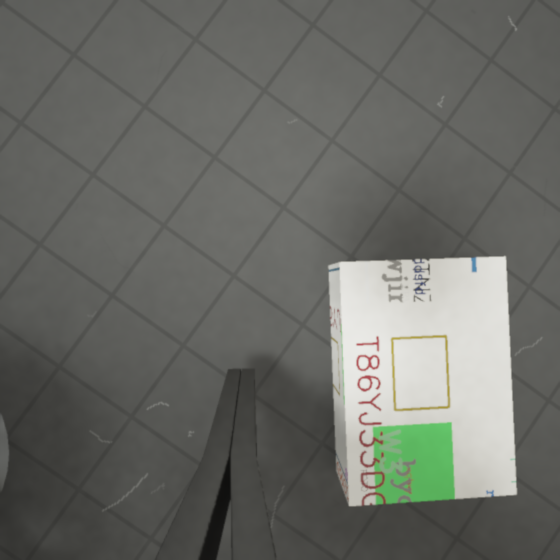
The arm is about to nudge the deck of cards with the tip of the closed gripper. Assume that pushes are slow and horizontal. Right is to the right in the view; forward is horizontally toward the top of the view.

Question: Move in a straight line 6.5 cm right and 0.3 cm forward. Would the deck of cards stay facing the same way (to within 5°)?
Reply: Yes.
